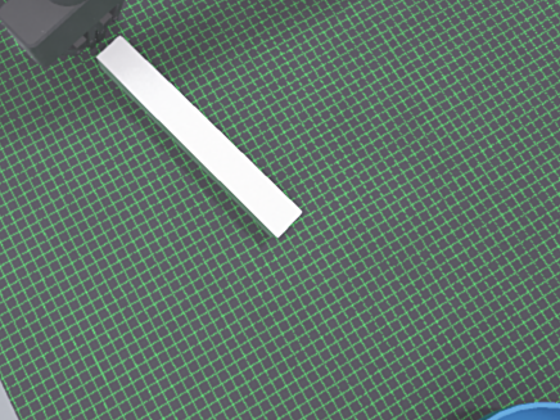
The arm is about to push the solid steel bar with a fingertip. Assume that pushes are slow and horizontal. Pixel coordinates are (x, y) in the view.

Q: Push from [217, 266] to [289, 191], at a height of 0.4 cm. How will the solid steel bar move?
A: It slides, and turns counterclockwise by about 30° (seen from above).
